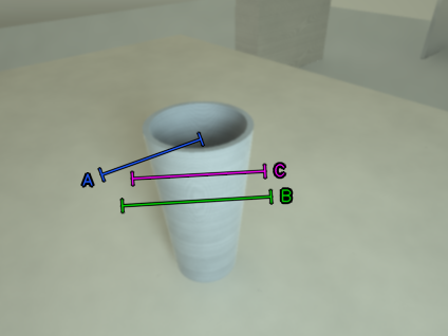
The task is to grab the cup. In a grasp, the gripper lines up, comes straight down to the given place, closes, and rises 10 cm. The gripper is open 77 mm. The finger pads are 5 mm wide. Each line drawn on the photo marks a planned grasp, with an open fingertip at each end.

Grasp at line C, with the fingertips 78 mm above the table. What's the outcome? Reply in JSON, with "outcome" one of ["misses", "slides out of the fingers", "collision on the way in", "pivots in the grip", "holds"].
{"outcome": "holds"}
